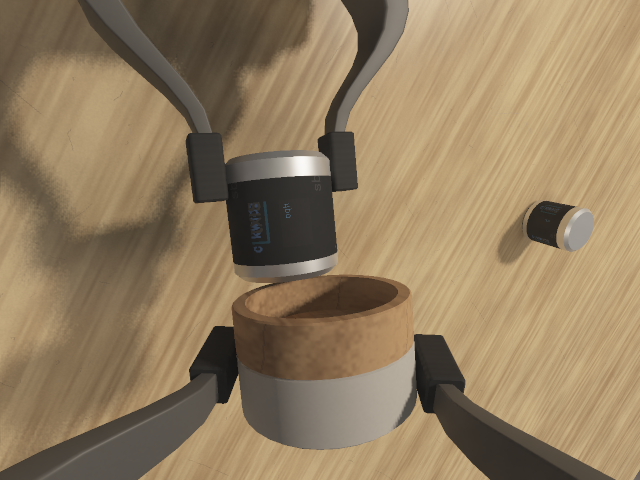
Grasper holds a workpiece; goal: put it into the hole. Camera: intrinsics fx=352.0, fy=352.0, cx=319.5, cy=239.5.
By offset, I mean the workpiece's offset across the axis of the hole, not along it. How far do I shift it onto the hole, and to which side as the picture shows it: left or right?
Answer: 9.0 mm to the right
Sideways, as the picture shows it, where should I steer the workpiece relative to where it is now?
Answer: Further right
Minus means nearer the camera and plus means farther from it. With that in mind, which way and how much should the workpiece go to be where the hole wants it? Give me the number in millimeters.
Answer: -18.5 mm
